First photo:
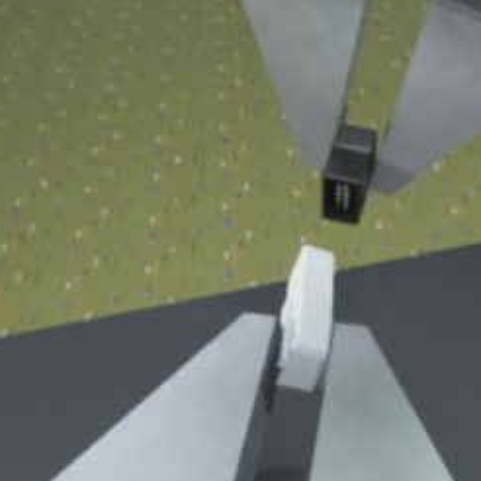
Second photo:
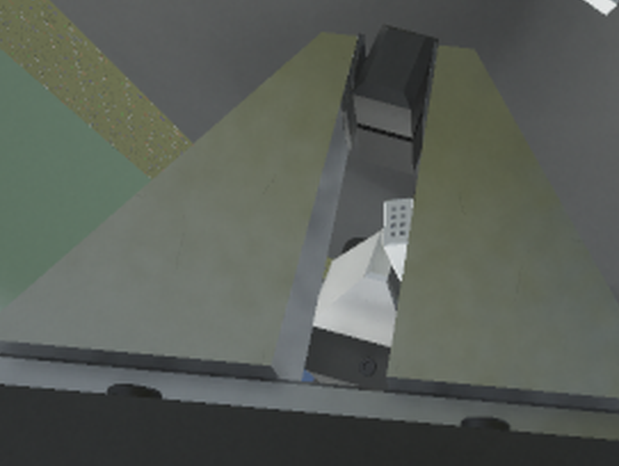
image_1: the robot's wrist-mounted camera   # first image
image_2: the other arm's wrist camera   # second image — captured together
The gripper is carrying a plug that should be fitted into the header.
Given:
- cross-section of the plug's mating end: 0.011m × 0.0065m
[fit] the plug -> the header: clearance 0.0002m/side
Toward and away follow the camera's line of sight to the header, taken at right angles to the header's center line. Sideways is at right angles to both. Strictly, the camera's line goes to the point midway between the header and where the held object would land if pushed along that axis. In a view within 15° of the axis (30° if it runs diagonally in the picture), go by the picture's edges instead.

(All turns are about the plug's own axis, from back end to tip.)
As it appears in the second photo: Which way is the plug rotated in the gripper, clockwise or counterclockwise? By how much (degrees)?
19° counterclockwise
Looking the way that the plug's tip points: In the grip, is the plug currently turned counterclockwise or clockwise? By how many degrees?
19° clockwise
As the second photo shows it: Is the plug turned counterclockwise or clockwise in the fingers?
Counterclockwise
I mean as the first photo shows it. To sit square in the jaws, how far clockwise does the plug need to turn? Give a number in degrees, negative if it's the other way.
-19
